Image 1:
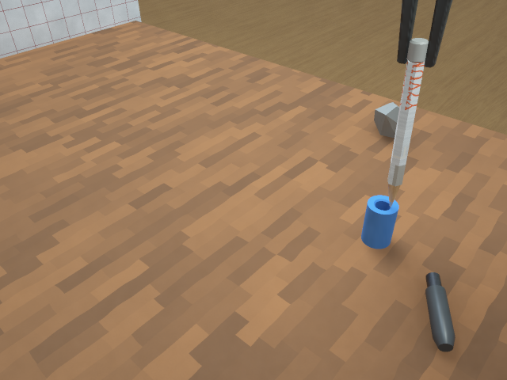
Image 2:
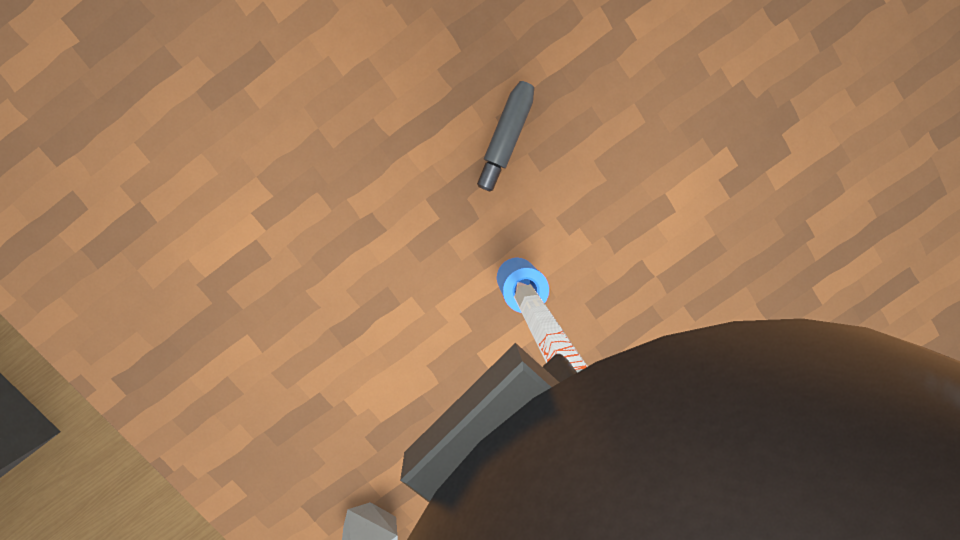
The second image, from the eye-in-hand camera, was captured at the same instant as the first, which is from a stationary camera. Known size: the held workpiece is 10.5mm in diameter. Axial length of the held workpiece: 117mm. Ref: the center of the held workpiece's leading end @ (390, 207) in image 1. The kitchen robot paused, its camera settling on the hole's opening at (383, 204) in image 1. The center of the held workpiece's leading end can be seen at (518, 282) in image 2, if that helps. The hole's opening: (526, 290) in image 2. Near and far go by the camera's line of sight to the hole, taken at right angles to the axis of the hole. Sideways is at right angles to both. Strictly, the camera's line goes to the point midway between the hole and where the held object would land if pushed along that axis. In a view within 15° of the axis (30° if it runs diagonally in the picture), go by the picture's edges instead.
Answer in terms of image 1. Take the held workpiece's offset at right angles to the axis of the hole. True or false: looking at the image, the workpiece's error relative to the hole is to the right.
True

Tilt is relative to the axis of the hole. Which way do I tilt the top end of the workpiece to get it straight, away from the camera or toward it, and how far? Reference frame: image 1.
Toward the camera, 2.3 degrees

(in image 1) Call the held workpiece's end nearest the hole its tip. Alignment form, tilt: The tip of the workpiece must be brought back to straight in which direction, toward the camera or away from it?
The tip must be brought back 2.3° away from the camera.

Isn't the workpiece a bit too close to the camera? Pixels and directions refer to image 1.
Yes

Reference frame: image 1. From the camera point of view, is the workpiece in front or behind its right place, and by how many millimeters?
In front, 1.2 mm

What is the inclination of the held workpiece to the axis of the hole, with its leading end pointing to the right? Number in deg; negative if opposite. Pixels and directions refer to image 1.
2.2

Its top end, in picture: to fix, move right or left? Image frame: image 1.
right
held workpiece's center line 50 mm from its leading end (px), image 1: (401, 145)
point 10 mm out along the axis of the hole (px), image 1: (385, 193)
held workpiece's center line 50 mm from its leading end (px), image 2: (538, 316)
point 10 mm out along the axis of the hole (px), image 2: (529, 295)
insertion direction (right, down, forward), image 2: [-0.06, -0.17, 0.98]
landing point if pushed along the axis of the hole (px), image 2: (518, 282)
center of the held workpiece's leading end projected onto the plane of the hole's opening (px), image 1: (390, 207)

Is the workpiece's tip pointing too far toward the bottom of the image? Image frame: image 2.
No

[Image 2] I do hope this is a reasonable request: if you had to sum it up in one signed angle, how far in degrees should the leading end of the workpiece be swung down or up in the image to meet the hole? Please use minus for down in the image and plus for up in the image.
-3.1°
